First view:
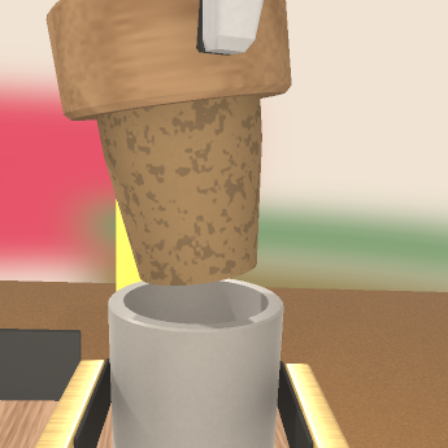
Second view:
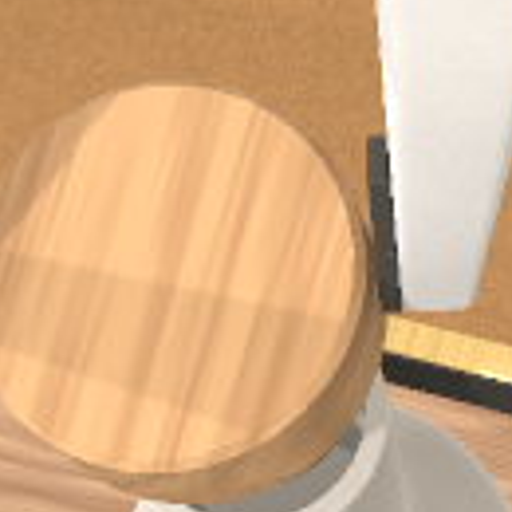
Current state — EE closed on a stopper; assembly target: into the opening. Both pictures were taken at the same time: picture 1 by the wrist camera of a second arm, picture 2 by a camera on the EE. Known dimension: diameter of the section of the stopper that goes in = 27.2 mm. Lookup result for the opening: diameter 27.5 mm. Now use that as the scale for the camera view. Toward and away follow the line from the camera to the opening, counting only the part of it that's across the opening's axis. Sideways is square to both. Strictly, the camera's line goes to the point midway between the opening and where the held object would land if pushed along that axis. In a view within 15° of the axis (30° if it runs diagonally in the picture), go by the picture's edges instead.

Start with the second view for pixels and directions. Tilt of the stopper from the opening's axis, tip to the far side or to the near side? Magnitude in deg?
5° to the far side
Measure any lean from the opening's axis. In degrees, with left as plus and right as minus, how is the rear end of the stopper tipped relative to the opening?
+6°
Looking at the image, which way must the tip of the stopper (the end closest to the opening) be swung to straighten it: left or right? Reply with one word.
left
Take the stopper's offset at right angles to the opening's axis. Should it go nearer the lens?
No
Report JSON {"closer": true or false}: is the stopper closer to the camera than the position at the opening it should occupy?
{"closer": true}
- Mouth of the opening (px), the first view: (196, 298)
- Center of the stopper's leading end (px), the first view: (198, 269)
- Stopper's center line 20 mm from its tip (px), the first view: (184, 157)
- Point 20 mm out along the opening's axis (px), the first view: (197, 192)
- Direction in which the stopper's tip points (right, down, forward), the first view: [0.12, 0.95, 0.29]
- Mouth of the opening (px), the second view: (251, 414)
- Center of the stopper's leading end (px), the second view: (260, 396)
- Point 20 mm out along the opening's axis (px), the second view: (225, 346)
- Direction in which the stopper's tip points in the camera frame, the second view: [0.10, 0.16, 0.98]
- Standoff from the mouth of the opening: 6 mm
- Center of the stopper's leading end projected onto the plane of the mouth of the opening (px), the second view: (268, 416)
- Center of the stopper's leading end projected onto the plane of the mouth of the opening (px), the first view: (197, 302)
